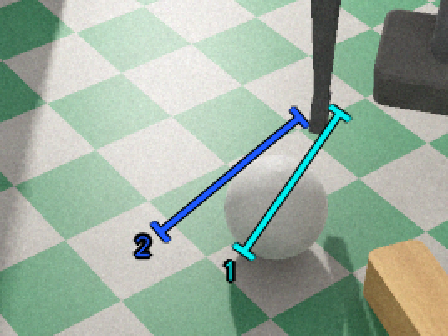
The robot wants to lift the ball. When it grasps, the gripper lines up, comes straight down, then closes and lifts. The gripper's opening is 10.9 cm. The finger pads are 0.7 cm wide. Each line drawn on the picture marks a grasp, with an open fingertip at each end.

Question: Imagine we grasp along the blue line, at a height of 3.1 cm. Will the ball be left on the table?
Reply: Yes.
